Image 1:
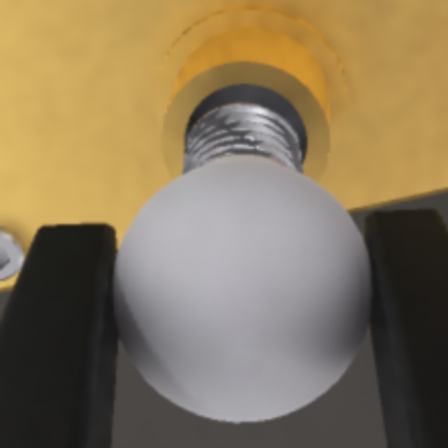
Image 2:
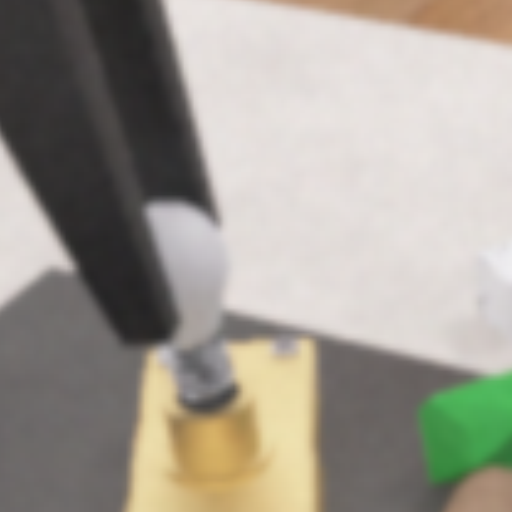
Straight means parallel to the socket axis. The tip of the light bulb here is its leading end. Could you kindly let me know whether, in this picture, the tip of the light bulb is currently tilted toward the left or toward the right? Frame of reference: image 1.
The tip is tilted toward the left.

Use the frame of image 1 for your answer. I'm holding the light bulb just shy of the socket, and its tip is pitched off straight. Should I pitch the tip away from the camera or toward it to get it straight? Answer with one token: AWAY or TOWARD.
AWAY

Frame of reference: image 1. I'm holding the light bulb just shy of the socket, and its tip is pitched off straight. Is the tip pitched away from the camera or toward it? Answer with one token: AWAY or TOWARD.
TOWARD

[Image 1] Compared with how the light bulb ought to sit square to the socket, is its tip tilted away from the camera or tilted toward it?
Toward it
